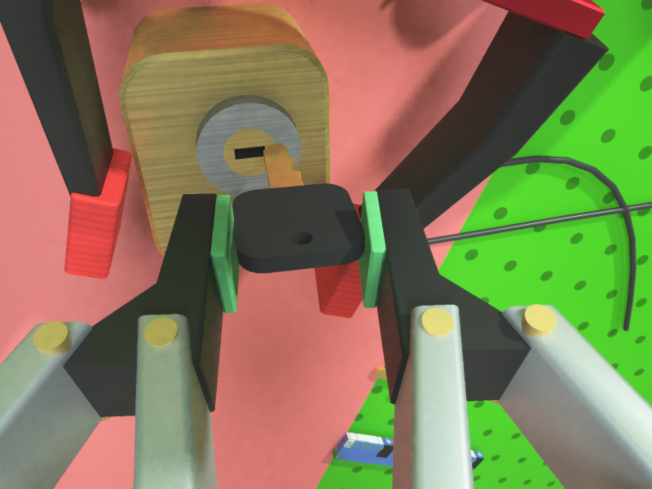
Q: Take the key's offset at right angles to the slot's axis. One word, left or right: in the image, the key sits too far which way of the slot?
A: right

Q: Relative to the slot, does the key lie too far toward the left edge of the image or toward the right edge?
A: It lies too far toward the right edge.

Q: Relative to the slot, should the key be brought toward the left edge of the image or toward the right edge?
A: It should be brought toward the left edge.

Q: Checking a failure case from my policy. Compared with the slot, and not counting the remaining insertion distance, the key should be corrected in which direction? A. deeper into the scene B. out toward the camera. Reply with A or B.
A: A
